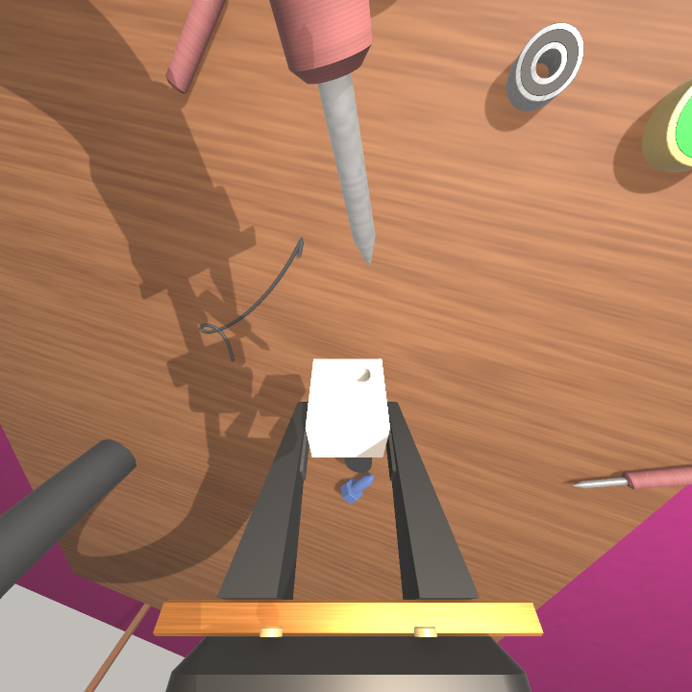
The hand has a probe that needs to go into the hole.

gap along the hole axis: 50 mm
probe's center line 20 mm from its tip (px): (355, 190)
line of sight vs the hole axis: 38 degrees

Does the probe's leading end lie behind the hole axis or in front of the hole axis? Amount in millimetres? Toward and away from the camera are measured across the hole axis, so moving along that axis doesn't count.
1 mm in front

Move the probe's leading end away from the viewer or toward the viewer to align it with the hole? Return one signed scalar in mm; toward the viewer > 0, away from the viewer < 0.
-1
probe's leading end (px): (369, 263)
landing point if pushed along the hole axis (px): (361, 374)
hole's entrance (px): (361, 372)

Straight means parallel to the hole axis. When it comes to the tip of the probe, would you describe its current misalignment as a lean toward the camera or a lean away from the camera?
Away
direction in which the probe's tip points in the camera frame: [0.22, 0.56, 0.80]
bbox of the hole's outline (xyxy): [351, 364, 370, 379]

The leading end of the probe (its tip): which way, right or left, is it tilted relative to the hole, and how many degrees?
Right, 12°

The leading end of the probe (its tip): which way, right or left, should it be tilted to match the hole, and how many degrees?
Left, 12°
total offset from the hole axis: 1 mm
